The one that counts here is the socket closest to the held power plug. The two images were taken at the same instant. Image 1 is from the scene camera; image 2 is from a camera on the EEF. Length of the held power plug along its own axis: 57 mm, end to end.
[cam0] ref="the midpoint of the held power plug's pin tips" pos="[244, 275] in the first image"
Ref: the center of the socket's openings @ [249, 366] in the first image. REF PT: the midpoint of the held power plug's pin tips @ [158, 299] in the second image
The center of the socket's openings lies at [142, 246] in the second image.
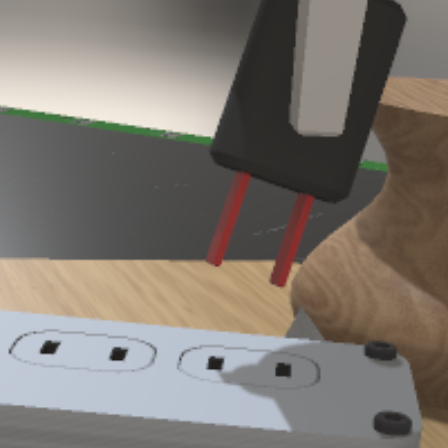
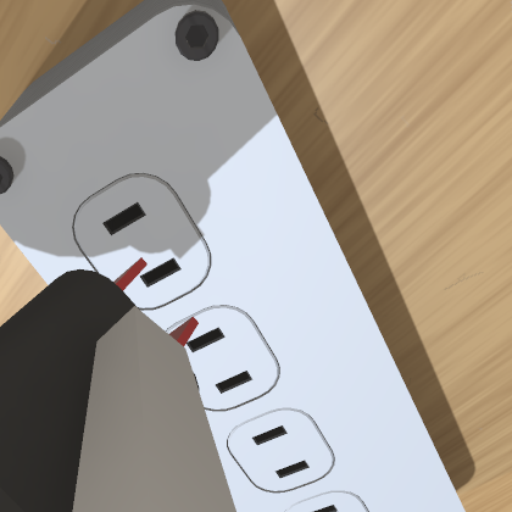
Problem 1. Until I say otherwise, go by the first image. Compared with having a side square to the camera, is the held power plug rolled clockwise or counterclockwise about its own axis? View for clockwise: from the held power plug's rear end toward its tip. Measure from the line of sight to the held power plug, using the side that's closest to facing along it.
counterclockwise
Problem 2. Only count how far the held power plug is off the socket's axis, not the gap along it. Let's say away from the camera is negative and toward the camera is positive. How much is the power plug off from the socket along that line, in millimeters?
+2.2 mm
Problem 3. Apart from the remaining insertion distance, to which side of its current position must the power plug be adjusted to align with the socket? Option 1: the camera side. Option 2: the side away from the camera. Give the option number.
2
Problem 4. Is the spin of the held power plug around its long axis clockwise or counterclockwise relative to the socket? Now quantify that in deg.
counterclockwise, 14 degrees
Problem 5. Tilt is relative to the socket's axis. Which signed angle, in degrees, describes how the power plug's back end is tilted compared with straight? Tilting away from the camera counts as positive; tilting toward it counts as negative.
+14°
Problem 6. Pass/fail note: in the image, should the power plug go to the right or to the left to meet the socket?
To the right
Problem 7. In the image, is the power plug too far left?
Yes
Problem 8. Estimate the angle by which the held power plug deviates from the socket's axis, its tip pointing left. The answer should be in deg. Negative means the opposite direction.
13
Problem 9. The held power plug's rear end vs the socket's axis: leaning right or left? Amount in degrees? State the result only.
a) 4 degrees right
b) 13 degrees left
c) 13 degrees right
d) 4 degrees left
c
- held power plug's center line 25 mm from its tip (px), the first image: [288, 146]
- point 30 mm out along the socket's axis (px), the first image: [266, 208]
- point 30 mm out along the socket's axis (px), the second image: [134, 334]
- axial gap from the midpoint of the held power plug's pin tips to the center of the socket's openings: 17.7 mm
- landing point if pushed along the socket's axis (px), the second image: [160, 252]
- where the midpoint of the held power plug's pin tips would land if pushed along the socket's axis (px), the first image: [234, 369]
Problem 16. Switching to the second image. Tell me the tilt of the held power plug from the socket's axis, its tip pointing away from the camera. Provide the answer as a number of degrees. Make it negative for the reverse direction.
3
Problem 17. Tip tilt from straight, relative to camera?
3° away from the camera.
